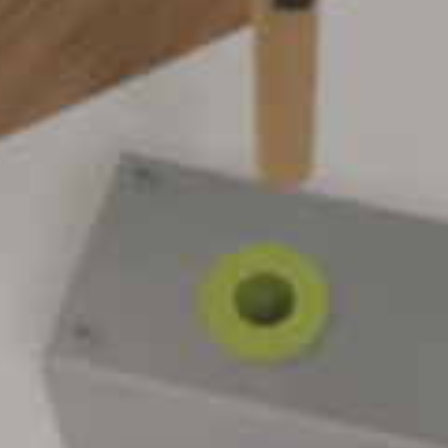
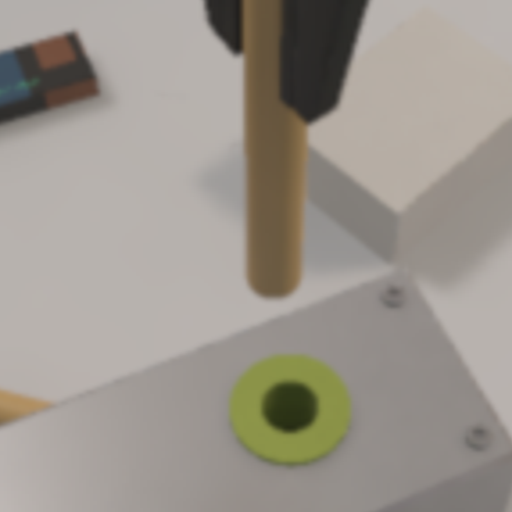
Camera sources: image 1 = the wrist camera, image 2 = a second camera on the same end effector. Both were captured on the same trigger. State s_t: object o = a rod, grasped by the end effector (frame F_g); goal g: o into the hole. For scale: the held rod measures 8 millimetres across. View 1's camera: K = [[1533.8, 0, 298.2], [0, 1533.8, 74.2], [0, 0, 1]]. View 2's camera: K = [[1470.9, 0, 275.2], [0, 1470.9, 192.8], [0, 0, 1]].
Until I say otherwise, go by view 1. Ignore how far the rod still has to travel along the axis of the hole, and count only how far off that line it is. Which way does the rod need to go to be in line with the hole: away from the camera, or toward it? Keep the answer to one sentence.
It needs to go away from the camera.
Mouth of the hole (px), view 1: [264, 299]
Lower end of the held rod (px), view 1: [284, 164]
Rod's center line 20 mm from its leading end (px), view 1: [285, 77]
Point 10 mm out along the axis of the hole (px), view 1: [264, 268]
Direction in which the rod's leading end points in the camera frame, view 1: [-0.01, 0.59, 0.80]
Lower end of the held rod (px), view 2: [273, 276]
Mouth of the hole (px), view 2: [290, 406]
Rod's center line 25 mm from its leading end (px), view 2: [275, 169]
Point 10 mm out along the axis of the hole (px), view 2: [291, 376]
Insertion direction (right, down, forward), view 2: [-0.01, 0.59, 0.80]
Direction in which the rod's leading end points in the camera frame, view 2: [-0.01, 0.59, 0.80]
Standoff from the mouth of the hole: 41 mm
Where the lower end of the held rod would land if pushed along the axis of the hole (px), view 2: [271, 412]
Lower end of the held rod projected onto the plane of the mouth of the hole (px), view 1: [283, 305]
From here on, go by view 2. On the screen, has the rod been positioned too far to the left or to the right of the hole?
It has been positioned too far to the left.
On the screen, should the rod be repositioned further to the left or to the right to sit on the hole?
It should be repositioned further to the right.
